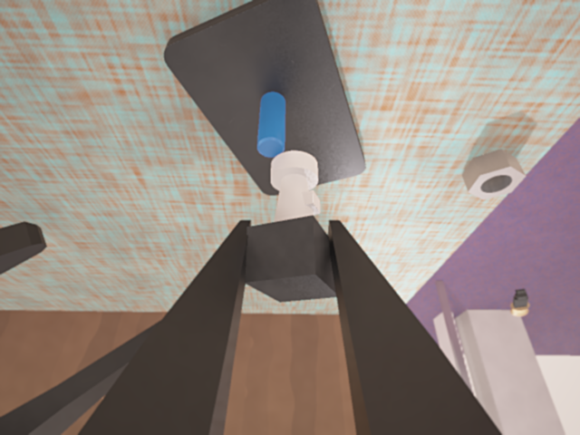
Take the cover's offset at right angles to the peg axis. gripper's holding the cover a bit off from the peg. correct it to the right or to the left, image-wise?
to the left

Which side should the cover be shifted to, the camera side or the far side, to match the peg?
The camera side, 7.8 mm.

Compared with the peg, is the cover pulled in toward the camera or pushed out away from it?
Pushed out

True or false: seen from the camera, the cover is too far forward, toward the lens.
False

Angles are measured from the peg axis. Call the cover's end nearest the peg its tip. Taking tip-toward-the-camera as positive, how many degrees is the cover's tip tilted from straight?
7 degrees
